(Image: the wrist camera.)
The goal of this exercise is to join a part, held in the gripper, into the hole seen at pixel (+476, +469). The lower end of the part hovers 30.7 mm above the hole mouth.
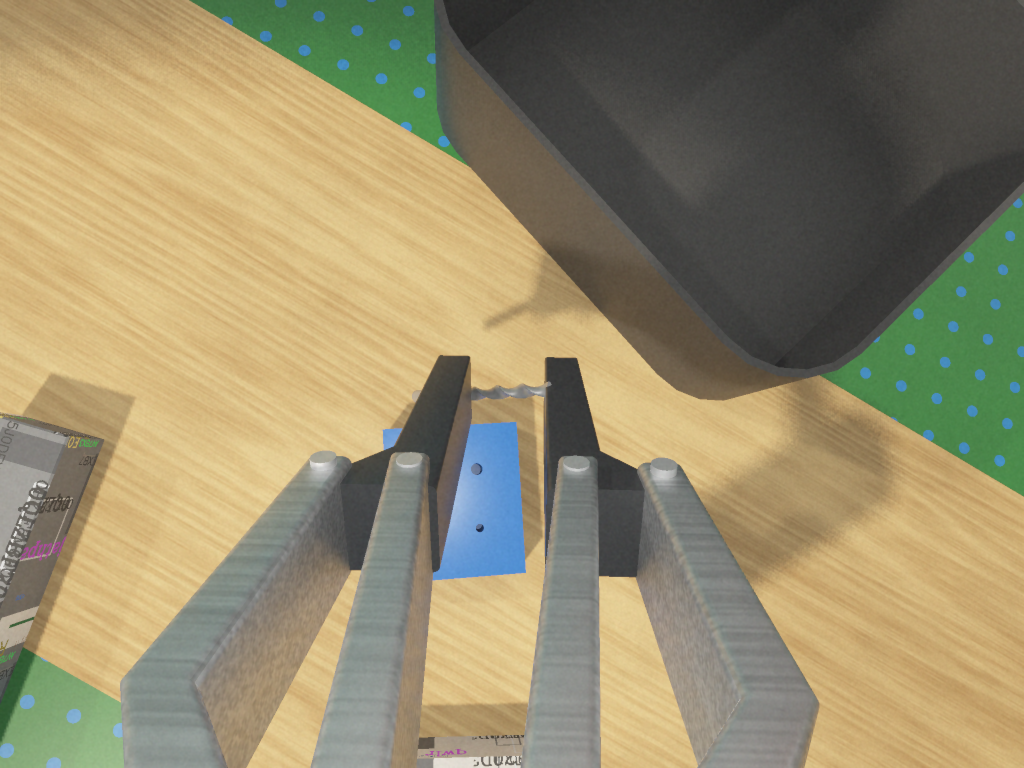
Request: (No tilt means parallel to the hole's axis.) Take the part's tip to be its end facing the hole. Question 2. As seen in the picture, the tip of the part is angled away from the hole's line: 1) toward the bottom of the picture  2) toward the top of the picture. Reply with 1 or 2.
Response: 2

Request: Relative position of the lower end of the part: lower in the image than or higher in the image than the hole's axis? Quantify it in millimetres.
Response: Higher, 21 mm

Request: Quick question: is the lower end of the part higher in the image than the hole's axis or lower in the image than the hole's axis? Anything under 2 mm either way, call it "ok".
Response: Higher
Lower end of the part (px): [416, 396]
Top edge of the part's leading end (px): [416, 390]
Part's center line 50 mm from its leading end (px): [532, 390]
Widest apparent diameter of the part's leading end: 13 px
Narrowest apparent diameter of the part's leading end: 11 px
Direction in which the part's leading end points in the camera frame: [-0.66, 0.05, 0.75]
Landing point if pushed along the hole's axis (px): [420, 406]
